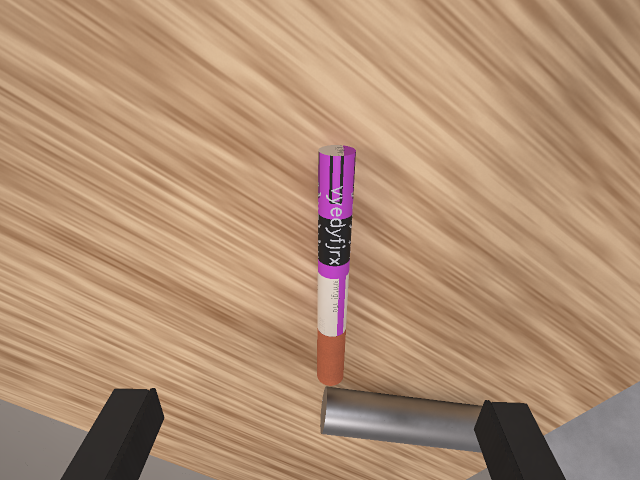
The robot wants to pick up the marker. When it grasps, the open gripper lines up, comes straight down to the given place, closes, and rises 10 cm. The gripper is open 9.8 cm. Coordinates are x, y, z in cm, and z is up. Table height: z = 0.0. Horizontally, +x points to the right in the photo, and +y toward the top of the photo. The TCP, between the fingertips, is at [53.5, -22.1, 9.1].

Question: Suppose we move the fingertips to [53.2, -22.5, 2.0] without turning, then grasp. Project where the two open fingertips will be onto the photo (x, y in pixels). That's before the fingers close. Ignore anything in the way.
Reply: [216, 278] and [420, 285]

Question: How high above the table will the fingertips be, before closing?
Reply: 2.0 cm

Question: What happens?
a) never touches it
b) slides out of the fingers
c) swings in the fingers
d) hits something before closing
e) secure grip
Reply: a

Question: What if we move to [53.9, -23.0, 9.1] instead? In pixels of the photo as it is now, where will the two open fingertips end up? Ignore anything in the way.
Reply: [179, 420] and [485, 432]

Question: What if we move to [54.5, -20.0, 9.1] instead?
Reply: [180, 354] and [532, 367]
